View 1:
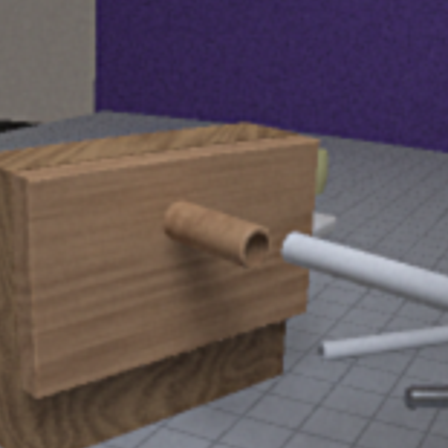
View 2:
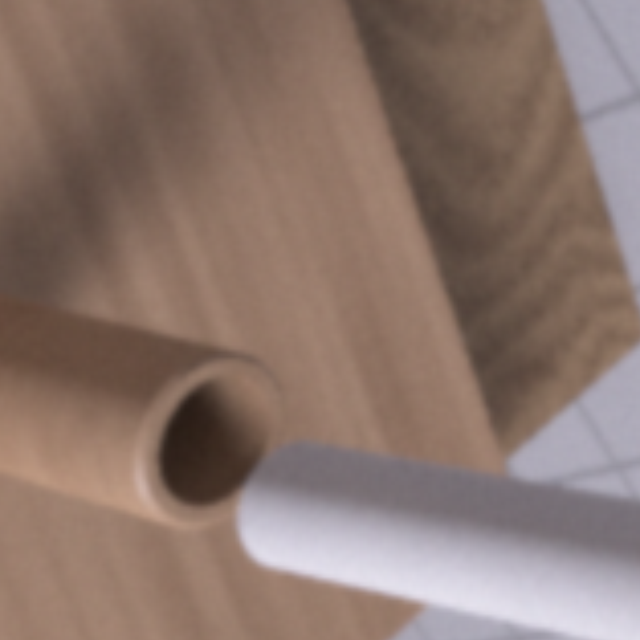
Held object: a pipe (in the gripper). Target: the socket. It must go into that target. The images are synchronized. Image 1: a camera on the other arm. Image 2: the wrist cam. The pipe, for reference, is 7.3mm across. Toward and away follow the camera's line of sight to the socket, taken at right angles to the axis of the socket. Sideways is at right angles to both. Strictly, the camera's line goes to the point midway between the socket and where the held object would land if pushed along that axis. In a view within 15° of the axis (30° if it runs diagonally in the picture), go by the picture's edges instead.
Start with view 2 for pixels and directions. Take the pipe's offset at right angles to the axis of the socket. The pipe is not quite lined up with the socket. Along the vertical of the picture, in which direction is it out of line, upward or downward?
Downward
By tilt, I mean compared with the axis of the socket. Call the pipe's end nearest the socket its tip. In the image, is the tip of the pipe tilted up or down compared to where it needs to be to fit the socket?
down
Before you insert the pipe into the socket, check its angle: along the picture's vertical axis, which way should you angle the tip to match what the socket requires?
Up
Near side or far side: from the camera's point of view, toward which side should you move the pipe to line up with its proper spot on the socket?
Far side
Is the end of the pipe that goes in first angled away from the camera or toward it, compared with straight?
away
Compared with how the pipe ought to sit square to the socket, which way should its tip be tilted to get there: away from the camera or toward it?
Toward it
